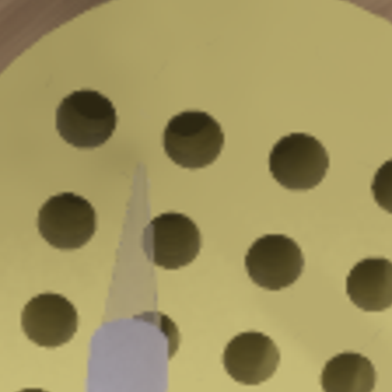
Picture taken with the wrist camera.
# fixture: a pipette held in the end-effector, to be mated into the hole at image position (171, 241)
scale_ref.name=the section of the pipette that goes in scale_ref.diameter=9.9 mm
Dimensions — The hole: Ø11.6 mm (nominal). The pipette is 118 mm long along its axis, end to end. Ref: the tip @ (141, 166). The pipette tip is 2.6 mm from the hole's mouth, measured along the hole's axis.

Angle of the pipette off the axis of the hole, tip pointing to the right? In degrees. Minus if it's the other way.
+2
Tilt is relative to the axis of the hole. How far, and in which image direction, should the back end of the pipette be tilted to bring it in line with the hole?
2° to the right
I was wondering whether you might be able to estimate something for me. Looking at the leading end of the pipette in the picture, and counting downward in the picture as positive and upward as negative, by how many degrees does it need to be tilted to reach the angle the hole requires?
+28°
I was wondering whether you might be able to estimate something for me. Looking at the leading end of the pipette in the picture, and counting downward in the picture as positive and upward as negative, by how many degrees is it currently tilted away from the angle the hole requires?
-28°
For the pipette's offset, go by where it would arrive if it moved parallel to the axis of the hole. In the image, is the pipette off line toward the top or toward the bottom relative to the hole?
Toward the top
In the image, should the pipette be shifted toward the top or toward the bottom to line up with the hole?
Toward the bottom
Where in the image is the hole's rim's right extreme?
(201, 241)
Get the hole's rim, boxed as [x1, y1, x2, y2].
[141, 212, 201, 269]
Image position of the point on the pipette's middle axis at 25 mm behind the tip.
(135, 252)
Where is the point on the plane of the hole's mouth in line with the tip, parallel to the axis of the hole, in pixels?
(141, 164)
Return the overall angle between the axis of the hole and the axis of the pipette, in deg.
28
